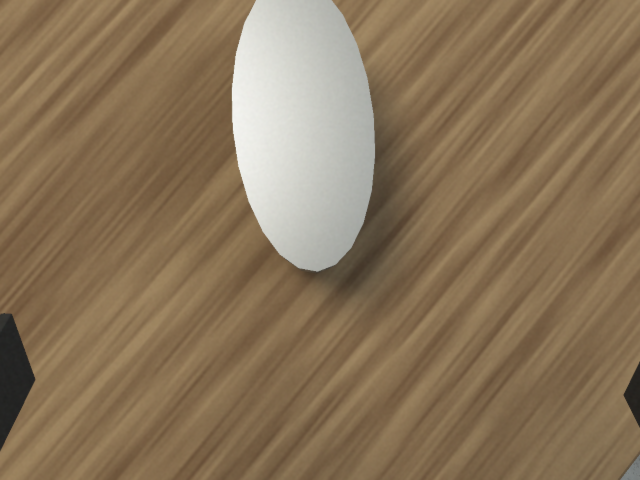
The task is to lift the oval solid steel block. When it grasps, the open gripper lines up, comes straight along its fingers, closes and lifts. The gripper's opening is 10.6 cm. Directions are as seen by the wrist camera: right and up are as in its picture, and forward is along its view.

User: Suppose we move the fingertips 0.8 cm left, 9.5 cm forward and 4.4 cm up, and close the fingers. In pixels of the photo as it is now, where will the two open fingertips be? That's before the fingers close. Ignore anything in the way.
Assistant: (141, 161) and (464, 170)

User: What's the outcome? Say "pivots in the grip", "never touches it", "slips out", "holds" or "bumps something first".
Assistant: holds
